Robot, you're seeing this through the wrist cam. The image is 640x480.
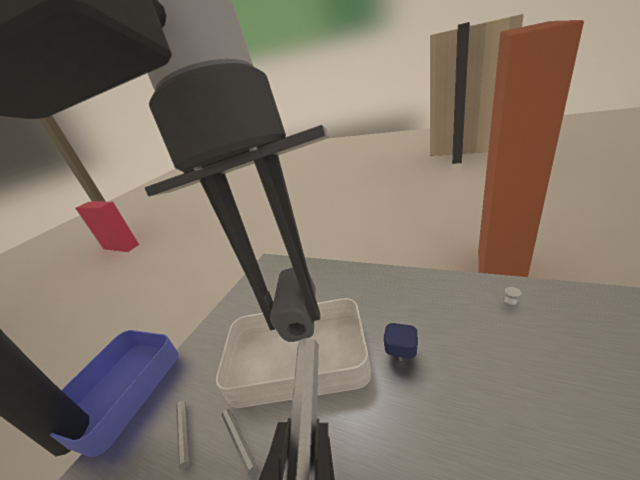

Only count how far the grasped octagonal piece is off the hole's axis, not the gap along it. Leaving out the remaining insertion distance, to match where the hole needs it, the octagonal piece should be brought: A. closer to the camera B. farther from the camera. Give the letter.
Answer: B
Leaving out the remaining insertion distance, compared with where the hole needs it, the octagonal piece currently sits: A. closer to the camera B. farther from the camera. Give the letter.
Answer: A
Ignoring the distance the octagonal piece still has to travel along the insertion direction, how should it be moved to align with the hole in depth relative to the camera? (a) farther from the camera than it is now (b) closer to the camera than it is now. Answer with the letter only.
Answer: a
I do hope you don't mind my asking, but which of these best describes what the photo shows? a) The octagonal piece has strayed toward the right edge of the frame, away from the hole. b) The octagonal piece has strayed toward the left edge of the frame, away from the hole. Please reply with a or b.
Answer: a
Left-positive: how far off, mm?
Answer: -7.8 mm
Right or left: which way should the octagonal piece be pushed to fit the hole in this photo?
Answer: It should be pushed to the left.
